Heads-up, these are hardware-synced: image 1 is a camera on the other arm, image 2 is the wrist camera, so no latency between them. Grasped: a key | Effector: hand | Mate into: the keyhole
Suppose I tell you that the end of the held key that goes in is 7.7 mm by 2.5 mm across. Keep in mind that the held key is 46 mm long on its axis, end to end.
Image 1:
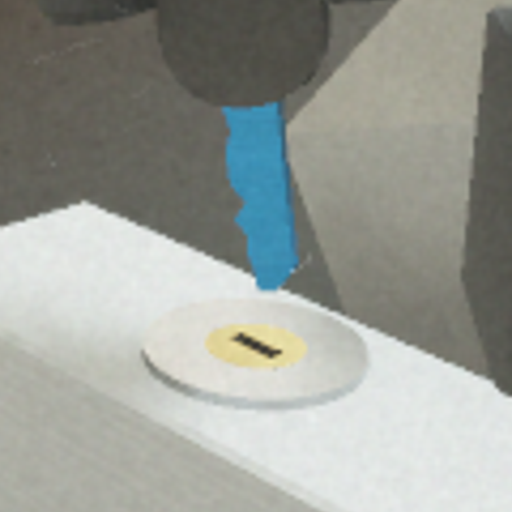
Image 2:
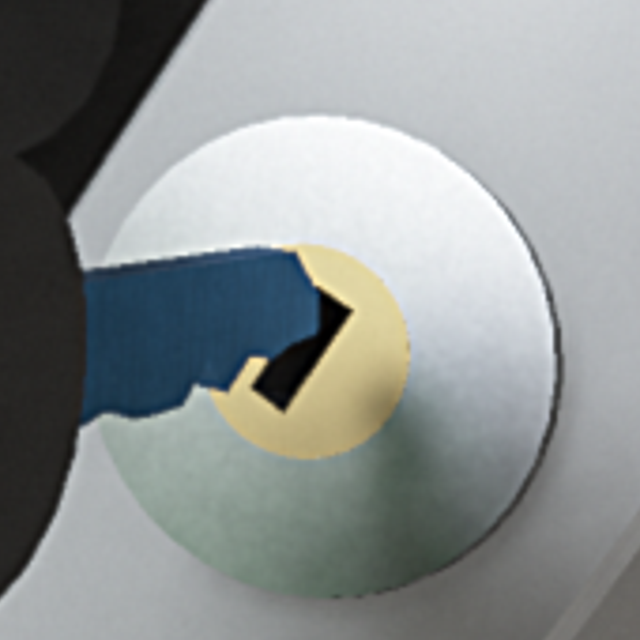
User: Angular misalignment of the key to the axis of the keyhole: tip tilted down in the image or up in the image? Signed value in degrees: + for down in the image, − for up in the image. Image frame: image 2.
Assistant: -12.7
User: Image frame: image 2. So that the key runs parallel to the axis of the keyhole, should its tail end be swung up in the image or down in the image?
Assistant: up
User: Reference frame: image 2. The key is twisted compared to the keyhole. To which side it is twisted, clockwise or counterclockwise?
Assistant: Counterclockwise
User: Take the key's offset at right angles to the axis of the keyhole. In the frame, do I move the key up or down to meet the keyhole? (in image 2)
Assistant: down
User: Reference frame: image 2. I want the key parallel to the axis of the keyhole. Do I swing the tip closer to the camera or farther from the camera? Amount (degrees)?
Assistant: farther, 5.5°
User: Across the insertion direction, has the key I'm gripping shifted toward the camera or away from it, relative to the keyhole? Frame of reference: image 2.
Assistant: It has shifted toward the camera.
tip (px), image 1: (269, 290)
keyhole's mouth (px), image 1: (255, 345)
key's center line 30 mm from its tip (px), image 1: (246, 57)
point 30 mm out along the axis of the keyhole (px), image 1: (273, 132)
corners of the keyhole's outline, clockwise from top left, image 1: (226, 338), (241, 332), (285, 353), (270, 359)
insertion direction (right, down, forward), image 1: [-0.05, 0.89, 0.46]
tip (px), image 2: (298, 310)
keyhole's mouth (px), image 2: (301, 349)
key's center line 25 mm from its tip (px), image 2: (44, 361)
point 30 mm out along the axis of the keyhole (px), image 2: (87, 301)
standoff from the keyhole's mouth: 9.9 mm
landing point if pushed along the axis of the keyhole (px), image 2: (354, 325)
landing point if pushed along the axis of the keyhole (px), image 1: (263, 358)
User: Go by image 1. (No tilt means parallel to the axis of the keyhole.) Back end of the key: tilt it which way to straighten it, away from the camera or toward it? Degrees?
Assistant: Toward the camera, 9.4°
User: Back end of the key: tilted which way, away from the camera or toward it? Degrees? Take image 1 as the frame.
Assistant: Away from the camera, 9.4°
